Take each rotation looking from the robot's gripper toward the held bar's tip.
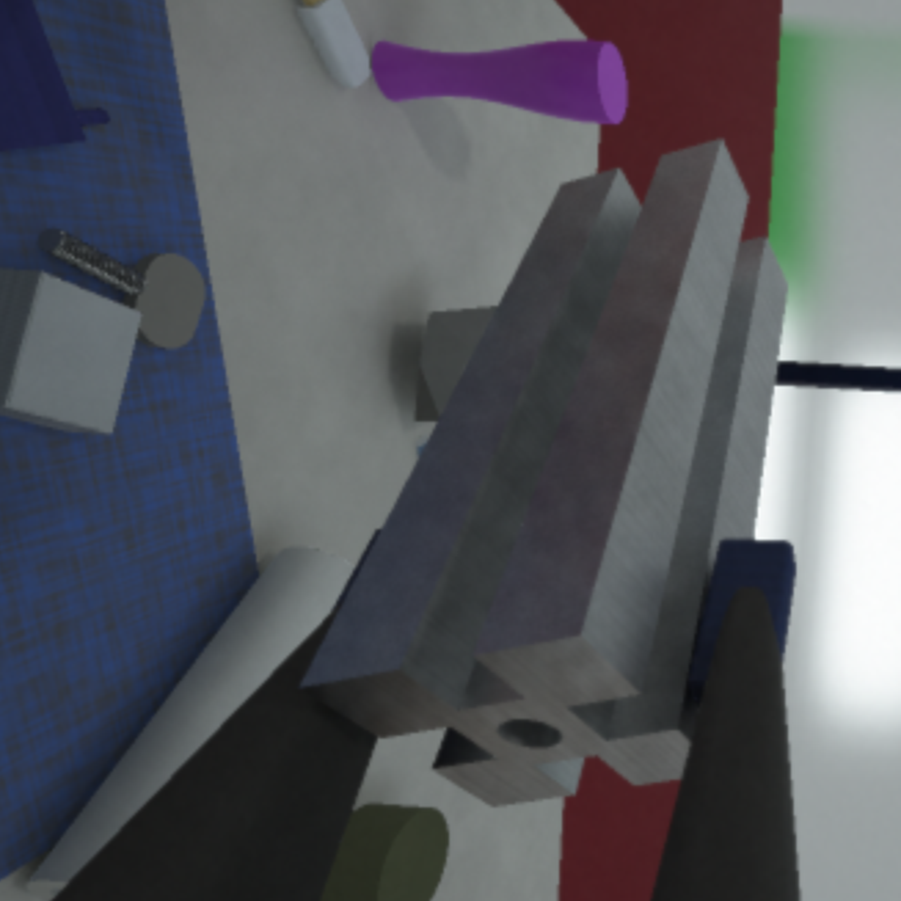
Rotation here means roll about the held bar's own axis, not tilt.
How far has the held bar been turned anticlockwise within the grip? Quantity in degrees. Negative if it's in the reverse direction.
16

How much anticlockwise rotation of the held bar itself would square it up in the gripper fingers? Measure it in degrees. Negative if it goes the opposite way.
-16
